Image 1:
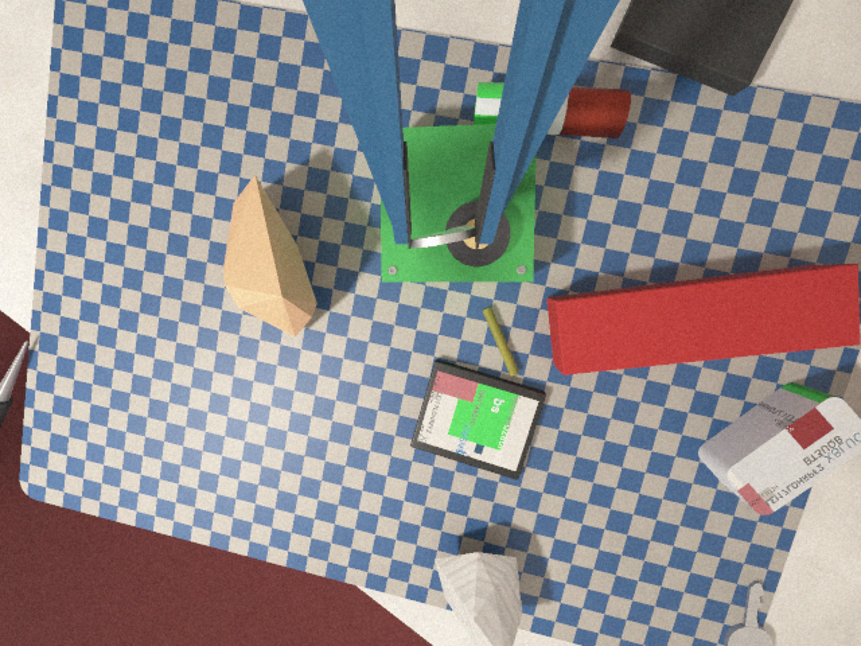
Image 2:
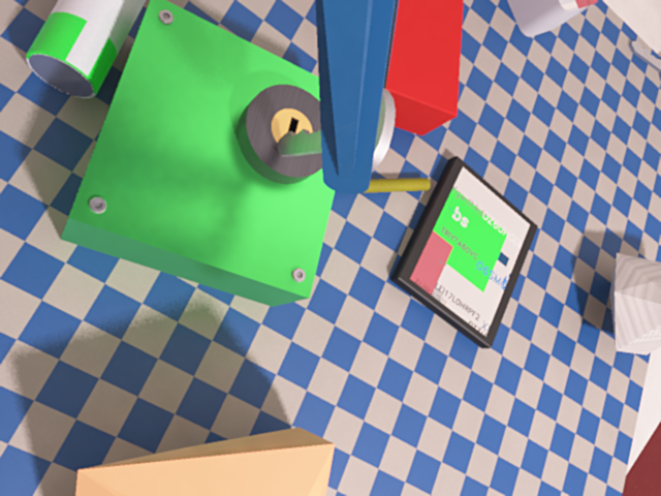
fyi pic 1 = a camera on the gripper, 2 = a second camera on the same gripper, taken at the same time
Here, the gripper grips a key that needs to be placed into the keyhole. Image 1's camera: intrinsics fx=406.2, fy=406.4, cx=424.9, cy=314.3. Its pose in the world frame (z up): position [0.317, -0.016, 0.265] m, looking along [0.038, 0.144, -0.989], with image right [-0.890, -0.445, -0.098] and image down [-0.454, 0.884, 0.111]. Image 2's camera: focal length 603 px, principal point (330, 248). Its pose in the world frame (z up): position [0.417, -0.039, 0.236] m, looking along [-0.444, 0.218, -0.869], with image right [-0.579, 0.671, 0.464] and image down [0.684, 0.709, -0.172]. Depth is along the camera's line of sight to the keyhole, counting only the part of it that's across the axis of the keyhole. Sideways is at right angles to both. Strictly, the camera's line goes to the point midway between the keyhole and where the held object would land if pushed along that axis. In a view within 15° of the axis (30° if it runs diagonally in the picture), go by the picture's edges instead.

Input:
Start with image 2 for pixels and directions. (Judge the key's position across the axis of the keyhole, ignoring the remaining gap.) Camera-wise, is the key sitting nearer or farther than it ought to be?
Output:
nearer
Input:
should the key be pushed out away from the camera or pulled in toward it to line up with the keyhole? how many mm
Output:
pushed out away from the camera, 6.9 mm
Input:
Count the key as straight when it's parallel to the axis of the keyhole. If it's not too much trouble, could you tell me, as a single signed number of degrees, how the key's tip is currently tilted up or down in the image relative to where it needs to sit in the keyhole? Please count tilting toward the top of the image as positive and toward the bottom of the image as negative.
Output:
+14°
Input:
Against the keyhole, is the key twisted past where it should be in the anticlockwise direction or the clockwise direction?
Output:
anticlockwise
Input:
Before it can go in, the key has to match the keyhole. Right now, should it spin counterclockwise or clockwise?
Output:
clockwise
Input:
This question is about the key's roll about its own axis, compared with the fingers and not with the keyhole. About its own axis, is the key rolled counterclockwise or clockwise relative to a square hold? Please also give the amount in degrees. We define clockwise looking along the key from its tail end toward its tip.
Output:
11 degrees counterclockwise
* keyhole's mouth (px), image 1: (477, 234)
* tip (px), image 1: (462, 227)
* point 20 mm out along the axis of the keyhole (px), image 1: (478, 229)
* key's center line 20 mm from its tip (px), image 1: (453, 232)
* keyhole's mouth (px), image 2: (292, 130)
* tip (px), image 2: (280, 144)
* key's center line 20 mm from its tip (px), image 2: (317, 138)
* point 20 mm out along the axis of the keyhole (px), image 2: (322, 104)
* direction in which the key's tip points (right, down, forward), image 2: [-0.57, -0.06, 0.82]
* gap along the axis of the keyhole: 1.0 mm
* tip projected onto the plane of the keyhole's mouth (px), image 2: (279, 145)
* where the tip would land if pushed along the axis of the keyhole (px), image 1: (462, 228)
